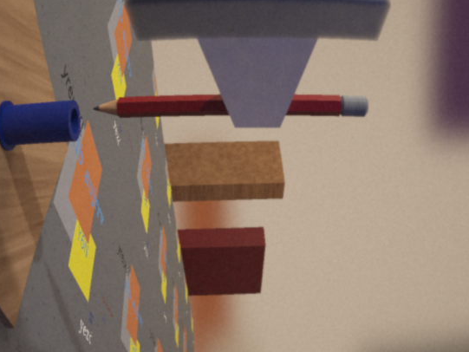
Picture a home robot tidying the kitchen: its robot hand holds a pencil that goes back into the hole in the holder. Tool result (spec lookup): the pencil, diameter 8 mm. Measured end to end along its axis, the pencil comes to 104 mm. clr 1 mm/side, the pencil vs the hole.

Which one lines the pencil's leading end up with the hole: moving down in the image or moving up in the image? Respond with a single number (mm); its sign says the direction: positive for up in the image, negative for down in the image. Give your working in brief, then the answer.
Leading end at (93, 108), hole at (74, 120)
Gap along the axis ≈ 7.8 mm
Pushed straight in, it lands at (74, 109)
Its miss has a component of 10.8 px up in the image
Scale that way ≈ 2.58 px/mm
Offset = 10.8 / 2.58 = 4.2 mm
Final answer: -4.2

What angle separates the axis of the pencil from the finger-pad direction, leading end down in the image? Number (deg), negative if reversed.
0

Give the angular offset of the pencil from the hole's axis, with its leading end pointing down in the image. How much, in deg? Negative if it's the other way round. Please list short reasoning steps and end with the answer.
Leading end at (93, 108)
50 mm back along its center line: (222, 105)
If it were straight, that would be at (223, 103)
The difference has a component of 1.7 px down in the image
At about 2.67 px/mm, that's 1.7 / 2.67 = 0.6 mm
Its back end leans asin(0.6 / 50) = 1° that way, so its leading end points up in the image
Final answer: -1

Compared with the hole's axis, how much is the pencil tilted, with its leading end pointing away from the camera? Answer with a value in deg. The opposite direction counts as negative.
5
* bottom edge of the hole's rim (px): (75, 133)
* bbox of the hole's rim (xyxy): [70, 107, 78, 133]
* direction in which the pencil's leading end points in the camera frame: [-1.00, 0.00, 0.00]
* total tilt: 5 deg
